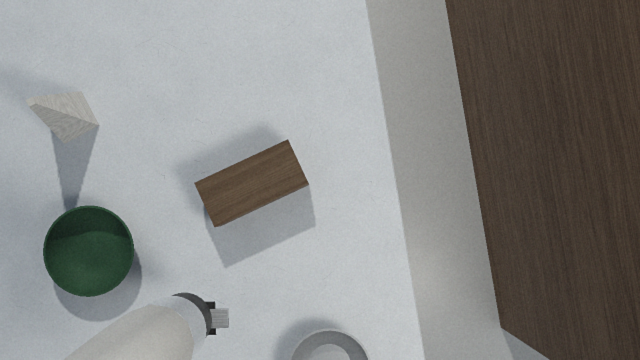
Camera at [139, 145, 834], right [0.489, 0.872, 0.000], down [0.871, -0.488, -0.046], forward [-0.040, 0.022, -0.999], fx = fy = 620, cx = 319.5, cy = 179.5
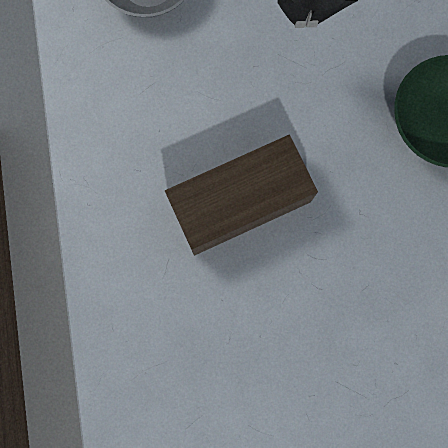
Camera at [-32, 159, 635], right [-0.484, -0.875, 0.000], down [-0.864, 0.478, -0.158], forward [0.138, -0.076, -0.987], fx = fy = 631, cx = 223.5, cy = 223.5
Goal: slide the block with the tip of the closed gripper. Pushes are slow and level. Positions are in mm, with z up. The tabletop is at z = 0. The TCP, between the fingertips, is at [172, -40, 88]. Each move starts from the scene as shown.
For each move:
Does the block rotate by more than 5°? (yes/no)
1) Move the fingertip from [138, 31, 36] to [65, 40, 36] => yes
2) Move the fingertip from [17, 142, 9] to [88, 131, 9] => yes
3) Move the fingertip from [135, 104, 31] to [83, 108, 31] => yes
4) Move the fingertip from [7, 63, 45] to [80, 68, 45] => yes
